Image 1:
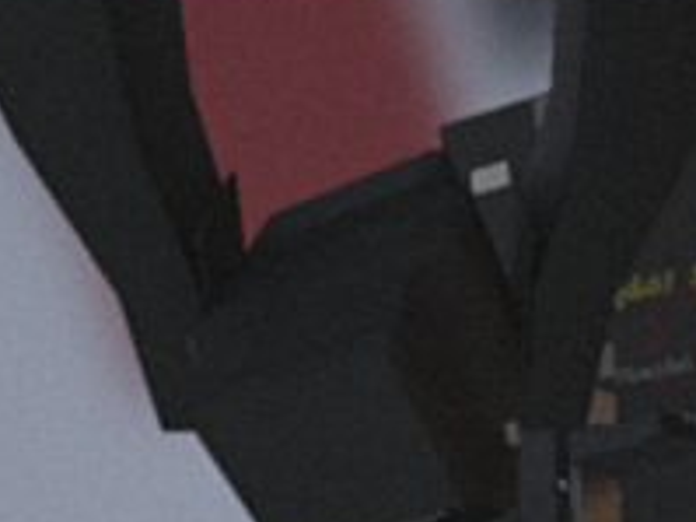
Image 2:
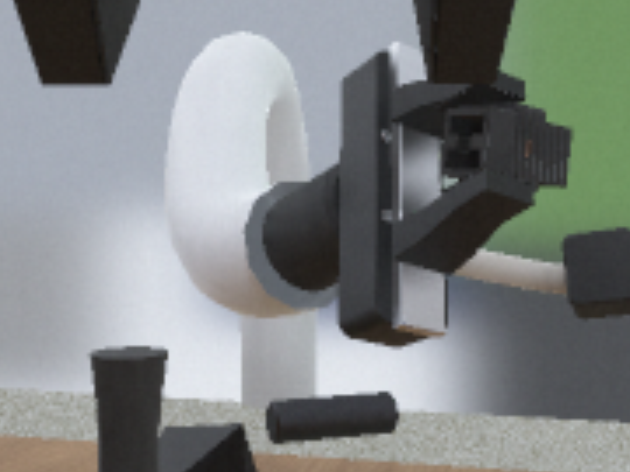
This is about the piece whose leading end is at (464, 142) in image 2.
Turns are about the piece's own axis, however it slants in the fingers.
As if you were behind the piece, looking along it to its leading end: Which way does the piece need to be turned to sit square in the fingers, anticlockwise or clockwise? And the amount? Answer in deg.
23.1° clockwise
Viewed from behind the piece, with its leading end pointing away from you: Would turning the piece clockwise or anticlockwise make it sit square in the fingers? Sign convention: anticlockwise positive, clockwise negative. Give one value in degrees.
-23.1
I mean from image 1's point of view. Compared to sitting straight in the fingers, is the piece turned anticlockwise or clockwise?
Anticlockwise
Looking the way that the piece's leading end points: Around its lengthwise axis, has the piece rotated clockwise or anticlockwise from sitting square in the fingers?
Anticlockwise
